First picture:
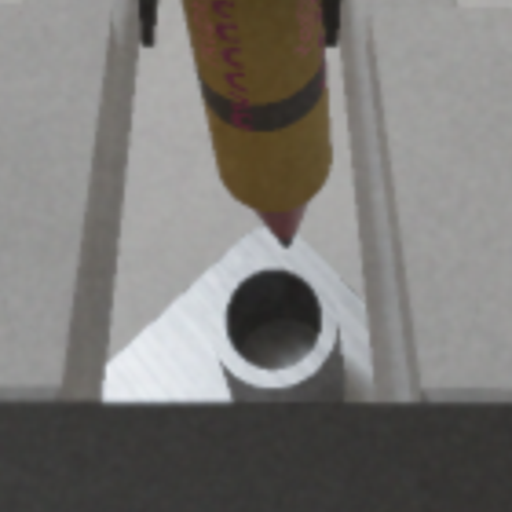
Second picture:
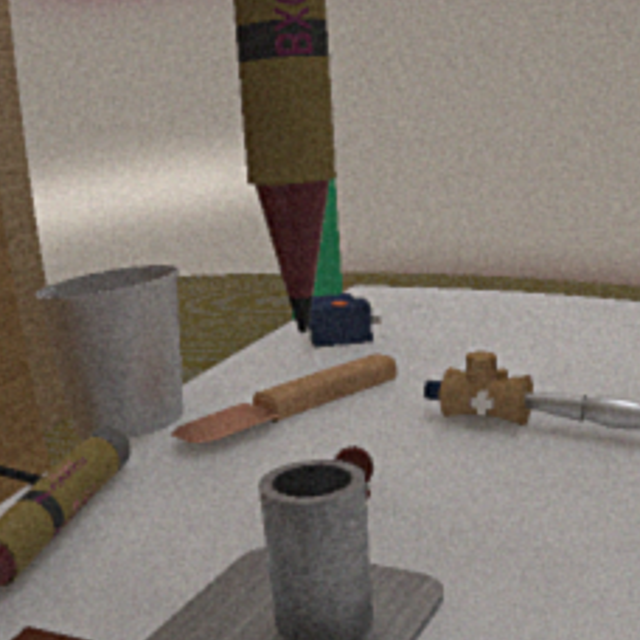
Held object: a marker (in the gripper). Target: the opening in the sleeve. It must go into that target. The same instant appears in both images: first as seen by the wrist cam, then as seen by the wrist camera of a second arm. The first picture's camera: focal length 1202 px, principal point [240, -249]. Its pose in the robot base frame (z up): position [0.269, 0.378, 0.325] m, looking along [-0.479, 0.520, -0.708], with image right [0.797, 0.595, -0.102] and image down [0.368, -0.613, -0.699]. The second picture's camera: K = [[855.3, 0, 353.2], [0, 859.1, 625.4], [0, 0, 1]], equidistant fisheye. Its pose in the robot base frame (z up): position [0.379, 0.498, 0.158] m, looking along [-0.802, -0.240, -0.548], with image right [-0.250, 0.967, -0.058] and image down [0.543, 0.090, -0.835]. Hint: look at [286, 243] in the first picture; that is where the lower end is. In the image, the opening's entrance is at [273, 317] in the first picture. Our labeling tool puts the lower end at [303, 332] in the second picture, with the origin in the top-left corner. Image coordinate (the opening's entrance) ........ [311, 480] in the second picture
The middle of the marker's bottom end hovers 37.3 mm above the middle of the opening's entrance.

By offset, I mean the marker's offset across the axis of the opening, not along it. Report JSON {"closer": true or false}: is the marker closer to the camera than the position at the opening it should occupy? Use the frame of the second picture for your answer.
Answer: {"closer": true}
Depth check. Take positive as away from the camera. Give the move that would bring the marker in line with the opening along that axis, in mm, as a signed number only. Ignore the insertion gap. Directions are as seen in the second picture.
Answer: +5.3
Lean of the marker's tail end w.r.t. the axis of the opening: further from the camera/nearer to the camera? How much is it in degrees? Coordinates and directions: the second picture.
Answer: nearer, 1°
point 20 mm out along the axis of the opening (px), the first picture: [264, 278]
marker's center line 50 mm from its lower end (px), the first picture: [266, 102]
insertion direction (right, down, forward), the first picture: [0.10, 0.70, 0.71]
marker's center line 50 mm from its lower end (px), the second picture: [286, 101]
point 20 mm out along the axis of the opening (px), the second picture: [304, 400]
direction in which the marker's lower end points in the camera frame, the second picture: [0.05, 0.83, 0.56]
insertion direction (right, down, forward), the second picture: [0.06, 0.83, 0.55]
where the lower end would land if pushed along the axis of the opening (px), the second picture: [316, 488]
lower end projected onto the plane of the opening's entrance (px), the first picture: [300, 320]
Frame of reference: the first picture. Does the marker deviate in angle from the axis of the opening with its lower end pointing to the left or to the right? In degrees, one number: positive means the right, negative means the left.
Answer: -1
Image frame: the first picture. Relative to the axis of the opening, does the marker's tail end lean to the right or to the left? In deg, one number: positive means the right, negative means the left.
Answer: 1
